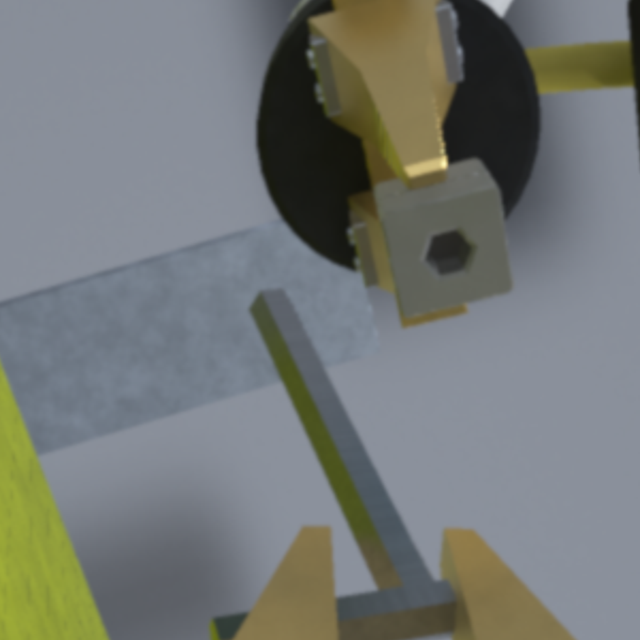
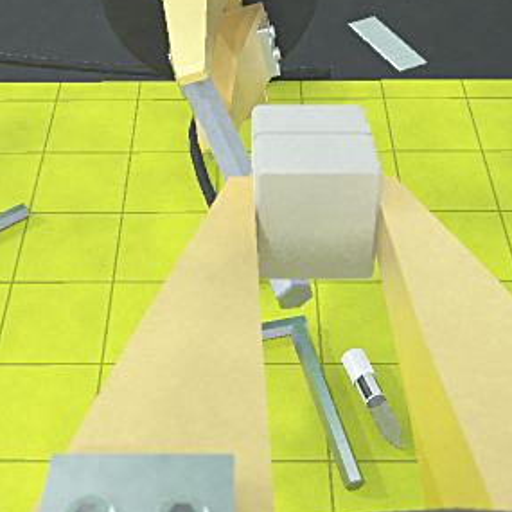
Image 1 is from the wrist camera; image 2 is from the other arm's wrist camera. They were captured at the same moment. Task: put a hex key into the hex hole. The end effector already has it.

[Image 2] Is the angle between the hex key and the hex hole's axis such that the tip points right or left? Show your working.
Tip at (296, 297)
50 mm back along its center line: (226, 147)
If it were straight, that would be at (283, 178)
The difference has a component of 51.0 px left
At about 4.07 px/mm, that's 51.0 / 4.07 = 12.5 mm
Its rear end leans asin(12.5 / 50) = 14° that way, so its tip points right
Answer: Right

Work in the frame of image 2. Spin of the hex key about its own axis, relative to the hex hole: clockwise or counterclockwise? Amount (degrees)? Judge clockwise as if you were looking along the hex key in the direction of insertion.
Clockwise, 15 degrees

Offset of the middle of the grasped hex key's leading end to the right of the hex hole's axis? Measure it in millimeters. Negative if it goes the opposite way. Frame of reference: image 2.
-5.2

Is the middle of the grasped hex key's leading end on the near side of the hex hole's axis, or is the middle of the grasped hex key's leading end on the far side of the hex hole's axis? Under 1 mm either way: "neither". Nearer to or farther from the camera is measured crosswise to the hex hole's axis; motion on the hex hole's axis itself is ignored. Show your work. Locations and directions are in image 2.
Image 2: tip at (296, 297), hex hole at (306, 157)
Image 1: tip at (270, 305), hex hole at (448, 254)
Let g be the gap along the axis, d the offset away from image 2's camera, and s the offset to the right in image 2
s ≈ -5.2 mm
In image 2 it looks -27.9 mm out along the axis: 0.48 g - 0.88 d - 0.03 s = -27.9
In image 1 it looks -33.2 mm across the axis (right is positive): -0.94 d + 0.33 s = -33.2
Solving: g = 3.0 mm, d = 33.5 mm
Answer: Far side

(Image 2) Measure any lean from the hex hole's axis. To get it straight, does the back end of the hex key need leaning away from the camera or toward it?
Away from the camera

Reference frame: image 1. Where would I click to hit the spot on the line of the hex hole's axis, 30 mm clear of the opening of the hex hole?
(470, 306)

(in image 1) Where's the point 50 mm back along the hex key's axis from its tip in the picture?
(351, 472)

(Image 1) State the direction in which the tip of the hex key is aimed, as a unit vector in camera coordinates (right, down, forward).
[-0.27, -0.68, 0.68]

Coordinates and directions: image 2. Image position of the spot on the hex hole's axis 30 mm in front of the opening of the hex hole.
(295, 90)

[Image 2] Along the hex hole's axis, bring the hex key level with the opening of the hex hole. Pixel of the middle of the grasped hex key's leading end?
(296, 305)

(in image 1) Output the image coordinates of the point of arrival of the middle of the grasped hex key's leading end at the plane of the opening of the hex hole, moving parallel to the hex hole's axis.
(270, 300)
